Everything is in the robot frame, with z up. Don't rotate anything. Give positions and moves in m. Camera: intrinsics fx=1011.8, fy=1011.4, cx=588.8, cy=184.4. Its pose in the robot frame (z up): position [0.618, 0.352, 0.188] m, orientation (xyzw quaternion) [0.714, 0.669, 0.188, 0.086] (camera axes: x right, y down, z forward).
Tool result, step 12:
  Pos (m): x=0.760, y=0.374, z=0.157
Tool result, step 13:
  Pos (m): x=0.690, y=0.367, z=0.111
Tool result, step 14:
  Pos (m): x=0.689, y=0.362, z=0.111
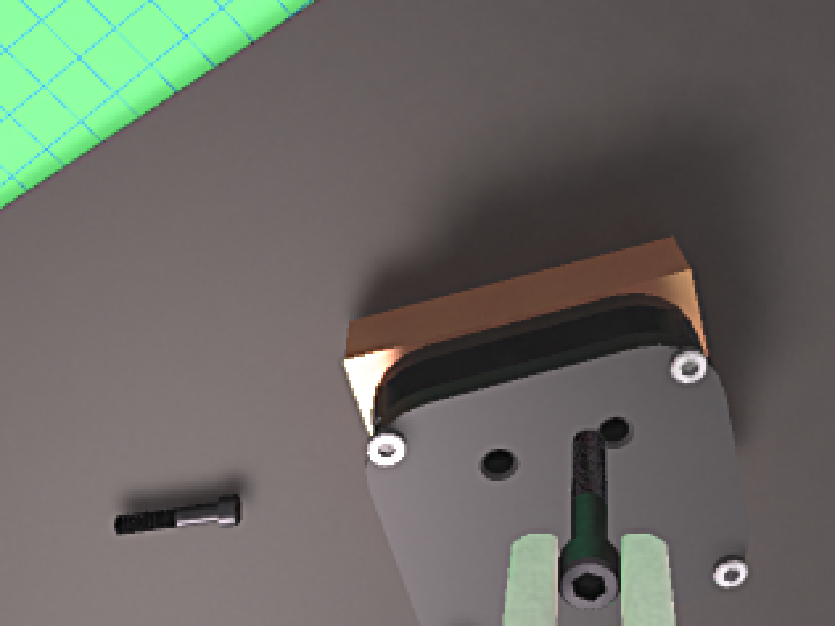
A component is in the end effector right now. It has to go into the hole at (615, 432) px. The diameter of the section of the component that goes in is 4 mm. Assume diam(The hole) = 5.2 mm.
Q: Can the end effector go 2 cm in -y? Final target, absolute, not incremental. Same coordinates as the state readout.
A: x=0.689, y=0.342, z=0.111

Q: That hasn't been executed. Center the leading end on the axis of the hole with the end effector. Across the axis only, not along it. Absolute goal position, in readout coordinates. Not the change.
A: x=0.724, y=0.373, z=0.111
